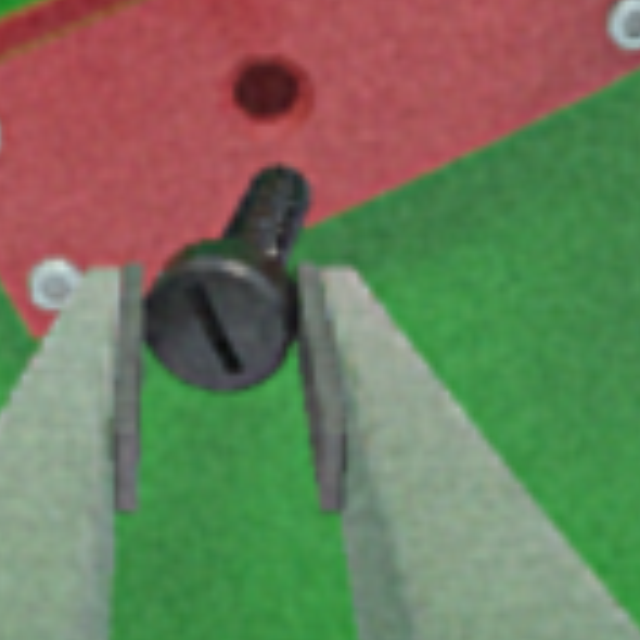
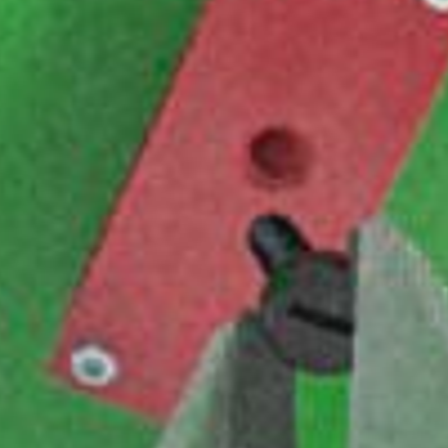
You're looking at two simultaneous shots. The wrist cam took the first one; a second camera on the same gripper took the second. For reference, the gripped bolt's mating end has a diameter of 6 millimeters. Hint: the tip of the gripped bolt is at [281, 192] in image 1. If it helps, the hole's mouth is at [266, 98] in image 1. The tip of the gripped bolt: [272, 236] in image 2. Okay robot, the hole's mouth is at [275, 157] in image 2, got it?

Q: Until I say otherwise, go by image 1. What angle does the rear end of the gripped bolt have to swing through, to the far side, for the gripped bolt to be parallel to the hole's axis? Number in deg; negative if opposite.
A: 3
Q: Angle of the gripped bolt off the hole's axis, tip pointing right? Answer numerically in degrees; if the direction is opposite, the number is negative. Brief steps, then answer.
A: Tip at [281, 192]
20 mm back along its center line: [236, 284]
If it were straight, that would be at [296, 290]
The difference has a component of 58.0 px left
At about 12.98 px/mm, that's 58.0 / 12.98 = 4.5 mm
Its rear end leans asin(4.5 / 20) = 13° that way, so its tip points right
Final answer: 13
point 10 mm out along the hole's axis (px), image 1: [272, 132]
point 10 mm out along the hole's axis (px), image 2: [275, 186]
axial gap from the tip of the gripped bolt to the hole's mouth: 25.0 mm
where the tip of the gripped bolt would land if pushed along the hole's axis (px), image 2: [274, 155]
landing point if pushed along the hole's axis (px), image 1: [266, 100]
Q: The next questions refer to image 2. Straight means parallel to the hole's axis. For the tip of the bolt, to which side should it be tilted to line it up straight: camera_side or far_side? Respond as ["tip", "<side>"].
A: ["tip", "camera_side"]
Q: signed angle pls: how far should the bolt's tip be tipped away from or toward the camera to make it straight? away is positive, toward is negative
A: -8°
